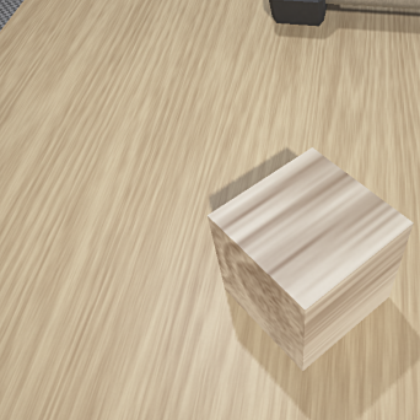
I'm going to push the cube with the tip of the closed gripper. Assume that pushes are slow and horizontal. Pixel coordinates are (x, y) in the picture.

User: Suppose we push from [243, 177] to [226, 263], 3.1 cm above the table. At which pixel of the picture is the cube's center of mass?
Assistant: [307, 260]

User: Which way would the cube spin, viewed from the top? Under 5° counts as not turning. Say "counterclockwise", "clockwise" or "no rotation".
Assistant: counterclockwise
